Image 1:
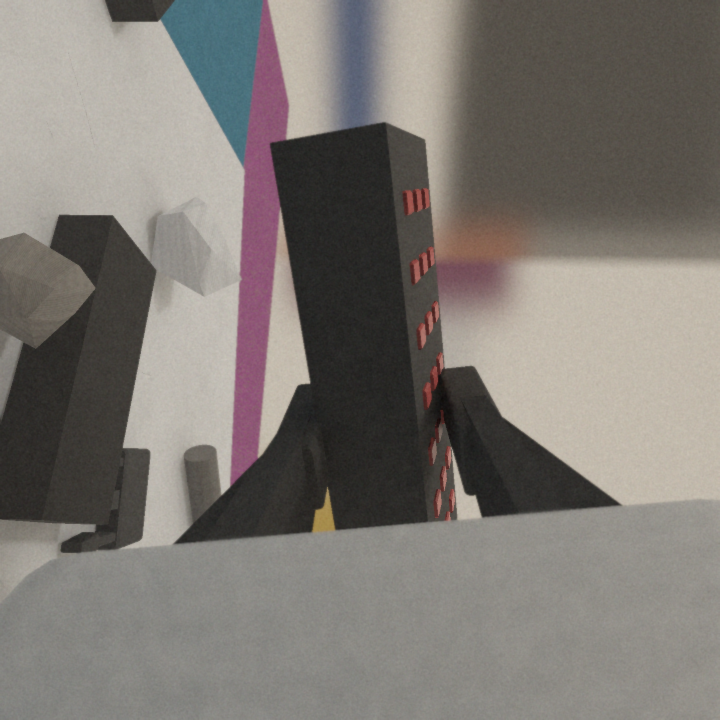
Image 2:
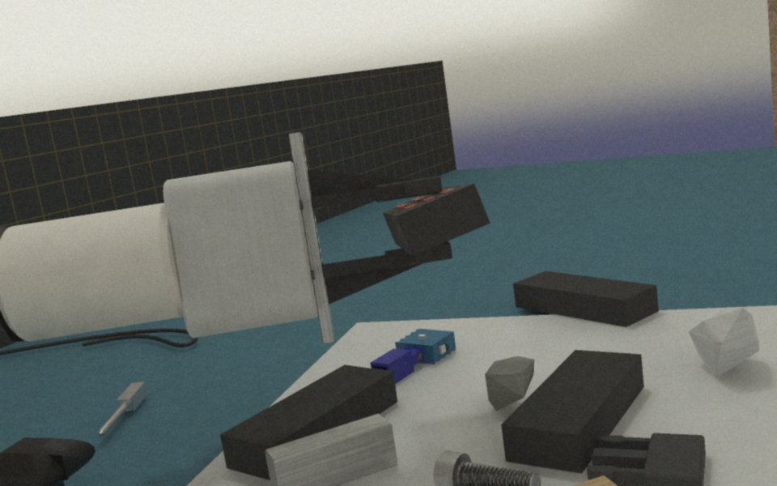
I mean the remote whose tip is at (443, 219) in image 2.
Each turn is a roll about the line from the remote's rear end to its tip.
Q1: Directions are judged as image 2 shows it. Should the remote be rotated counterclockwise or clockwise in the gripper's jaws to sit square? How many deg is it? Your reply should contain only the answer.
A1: Clockwise, 14 degrees
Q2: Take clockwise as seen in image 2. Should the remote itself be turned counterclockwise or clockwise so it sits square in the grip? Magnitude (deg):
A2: Clockwise, 14 degrees
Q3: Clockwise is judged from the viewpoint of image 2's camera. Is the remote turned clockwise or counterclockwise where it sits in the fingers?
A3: Counterclockwise
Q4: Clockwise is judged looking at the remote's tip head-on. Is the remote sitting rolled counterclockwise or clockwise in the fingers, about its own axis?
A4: Counterclockwise
